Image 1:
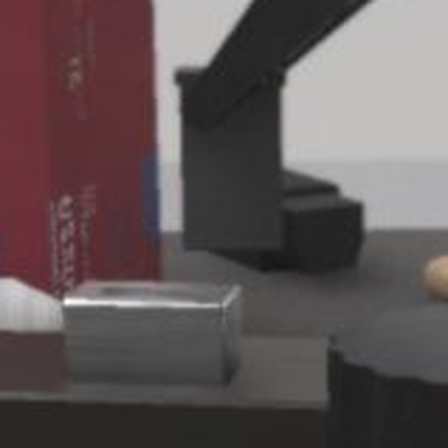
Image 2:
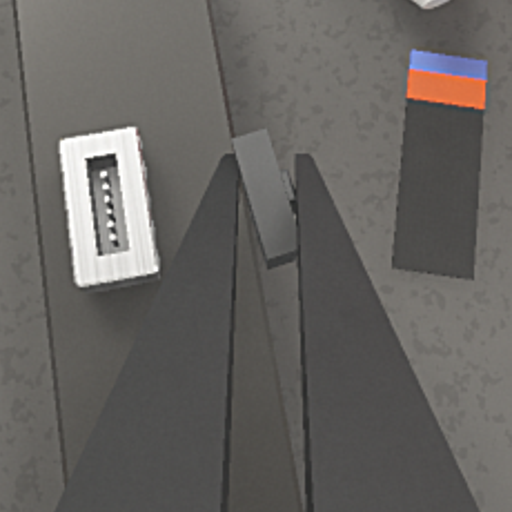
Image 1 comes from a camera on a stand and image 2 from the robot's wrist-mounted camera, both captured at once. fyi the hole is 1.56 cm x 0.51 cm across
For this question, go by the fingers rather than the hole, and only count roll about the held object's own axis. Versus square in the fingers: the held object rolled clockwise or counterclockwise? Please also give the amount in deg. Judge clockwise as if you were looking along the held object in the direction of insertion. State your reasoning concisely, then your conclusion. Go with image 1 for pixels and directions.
Across its leading end, its midline runs from (184, 247) to (282, 247)
Square in the fingers, that would run from (187, 243) to (279, 251)
So it's rolled about 17° counterclockwise
Answer: counterclockwise, 17°
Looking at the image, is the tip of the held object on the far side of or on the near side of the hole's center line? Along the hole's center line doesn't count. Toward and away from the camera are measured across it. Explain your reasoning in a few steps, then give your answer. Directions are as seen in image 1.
Leading end at (233, 247), hole at (152, 292)
Gap along the axis ≈ 1.4 mm
Pushed straight in, it lands at (233, 256)
Its miss has a component of 33.5 px to the far side
Scale that way ≈ 1.51 px/mm
Offset = 33.5 / 1.51 = 22.2 mm
Answer: far side
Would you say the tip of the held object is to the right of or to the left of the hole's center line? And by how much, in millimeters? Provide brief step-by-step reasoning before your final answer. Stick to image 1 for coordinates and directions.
Leading end at (233, 247), hole at (152, 292)
Gap along the axis ≈ 1.4 mm
Pushed straight in, it lands at (233, 256)
Its miss has a component of 82.2 px right
Scale that way ≈ 6.81 px/mm
Offset = 82.2 / 6.81 = 12.1 mm
Answer: right, 12.1 mm
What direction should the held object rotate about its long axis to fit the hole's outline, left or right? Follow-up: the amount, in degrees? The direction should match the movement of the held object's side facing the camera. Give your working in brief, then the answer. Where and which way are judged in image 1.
Across its leading end, its midline runs from (184, 247) to (282, 247)
Matched to the hole, that would run from (185, 245) to (282, 249)
So it's rolled about 6° right
Answer: left, 6°
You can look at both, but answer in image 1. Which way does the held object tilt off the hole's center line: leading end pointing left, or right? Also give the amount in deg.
0°
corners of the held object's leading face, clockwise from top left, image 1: (185, 243), (283, 244), (281, 251), (182, 250)
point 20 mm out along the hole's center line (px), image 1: (147, 152)
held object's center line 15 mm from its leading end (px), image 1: (231, 150)
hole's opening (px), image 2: (107, 203)
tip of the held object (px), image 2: (266, 218)
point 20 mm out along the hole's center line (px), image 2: (94, 179)
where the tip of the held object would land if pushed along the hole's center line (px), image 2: (266, 219)
